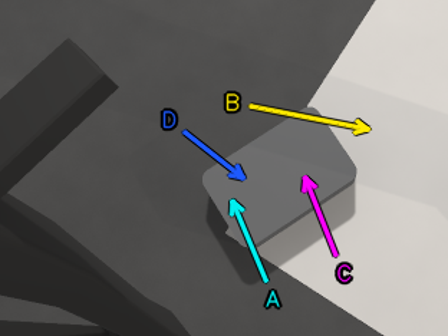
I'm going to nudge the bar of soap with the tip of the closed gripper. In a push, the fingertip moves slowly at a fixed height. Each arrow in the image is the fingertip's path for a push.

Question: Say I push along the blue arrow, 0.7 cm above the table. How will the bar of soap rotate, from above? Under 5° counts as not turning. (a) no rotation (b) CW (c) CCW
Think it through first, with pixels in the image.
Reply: The push goes from [184, 132] to [242, 177].
In the image, it goes mostly right.
The center of mass is at [281, 177].
The push's line passes below the center of mass.
Pushing right, below the center of mass, turns it counterclockwise.
Answer: c
